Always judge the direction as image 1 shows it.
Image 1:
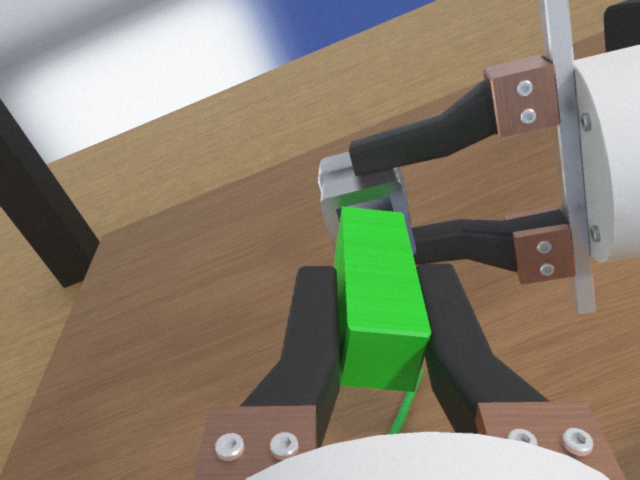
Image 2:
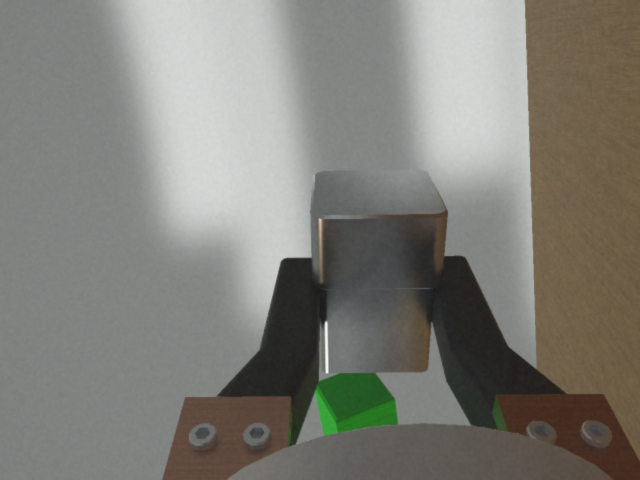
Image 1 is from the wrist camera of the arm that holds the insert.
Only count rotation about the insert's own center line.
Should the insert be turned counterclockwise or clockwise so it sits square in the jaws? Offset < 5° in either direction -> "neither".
counterclockwise
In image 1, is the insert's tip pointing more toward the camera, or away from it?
away
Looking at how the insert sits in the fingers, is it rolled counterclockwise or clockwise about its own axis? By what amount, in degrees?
8.1° clockwise
